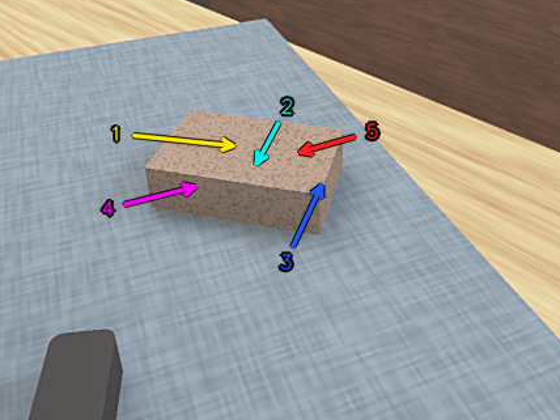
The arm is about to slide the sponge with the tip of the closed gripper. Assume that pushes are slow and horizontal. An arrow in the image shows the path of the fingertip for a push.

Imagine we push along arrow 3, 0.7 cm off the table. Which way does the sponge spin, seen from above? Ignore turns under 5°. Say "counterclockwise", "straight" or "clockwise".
counterclockwise

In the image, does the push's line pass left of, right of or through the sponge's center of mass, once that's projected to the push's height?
Right of it

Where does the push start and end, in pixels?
From [293, 246] to [321, 185]
